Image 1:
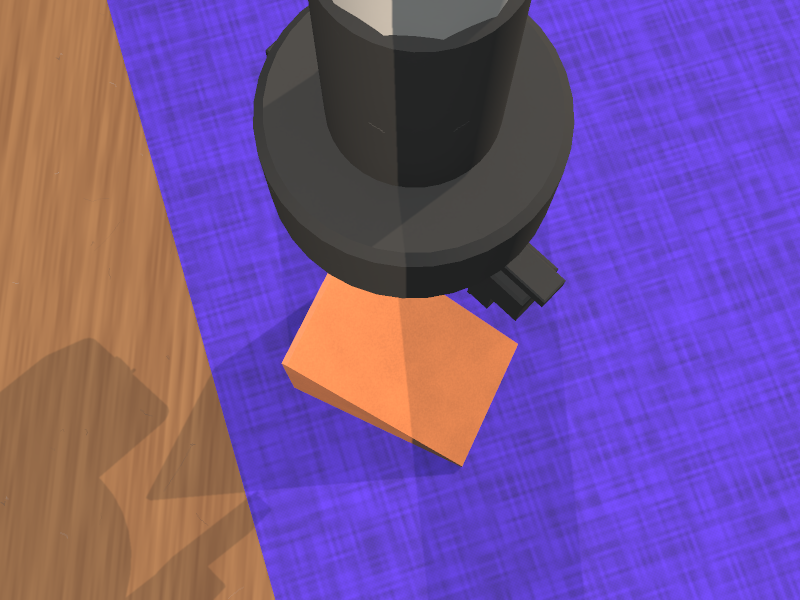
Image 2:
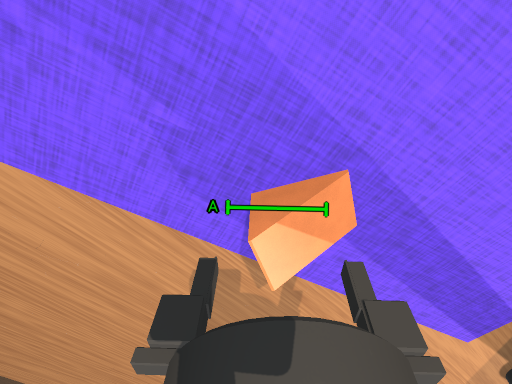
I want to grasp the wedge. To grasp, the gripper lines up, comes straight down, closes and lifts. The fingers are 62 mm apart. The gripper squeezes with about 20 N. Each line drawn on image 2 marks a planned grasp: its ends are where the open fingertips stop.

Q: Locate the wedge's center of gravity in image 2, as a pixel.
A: [293, 226]
